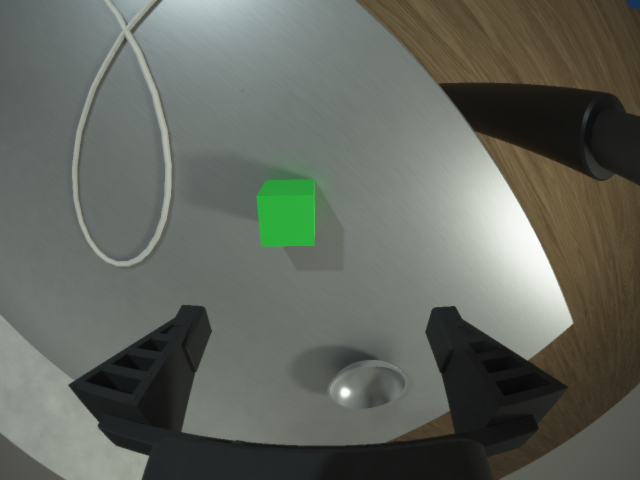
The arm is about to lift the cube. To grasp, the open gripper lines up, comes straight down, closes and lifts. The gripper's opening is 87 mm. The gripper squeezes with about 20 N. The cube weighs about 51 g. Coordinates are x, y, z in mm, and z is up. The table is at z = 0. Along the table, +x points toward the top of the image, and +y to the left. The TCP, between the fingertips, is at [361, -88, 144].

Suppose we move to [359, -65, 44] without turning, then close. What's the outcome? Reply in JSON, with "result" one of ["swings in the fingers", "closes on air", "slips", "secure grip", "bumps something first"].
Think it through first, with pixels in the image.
Open fingertips: [222, 222] and [348, 222]
Their height above the table: 44 mm
Way in: clear.
Between the pads: nothing. They close 6 mm short of it.
Answer: {"result": "closes on air"}
